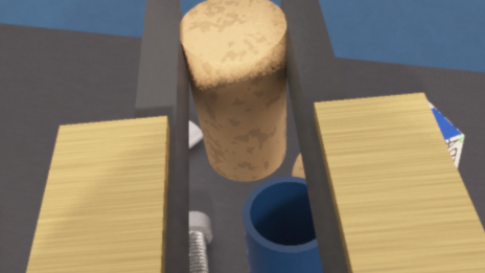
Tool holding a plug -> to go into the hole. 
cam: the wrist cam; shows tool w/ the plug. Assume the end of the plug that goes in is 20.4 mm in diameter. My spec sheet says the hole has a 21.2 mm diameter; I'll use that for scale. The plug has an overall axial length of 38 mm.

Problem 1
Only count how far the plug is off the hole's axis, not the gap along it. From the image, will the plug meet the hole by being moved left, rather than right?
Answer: No
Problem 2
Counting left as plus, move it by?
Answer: -9.8 mm
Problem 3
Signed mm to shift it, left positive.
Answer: -9.8 mm
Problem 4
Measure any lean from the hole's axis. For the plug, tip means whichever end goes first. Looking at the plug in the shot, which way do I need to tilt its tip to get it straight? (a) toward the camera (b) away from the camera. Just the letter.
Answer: a
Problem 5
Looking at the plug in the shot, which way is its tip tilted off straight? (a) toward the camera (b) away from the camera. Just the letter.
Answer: b
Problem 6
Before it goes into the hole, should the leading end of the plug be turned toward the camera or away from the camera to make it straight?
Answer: toward
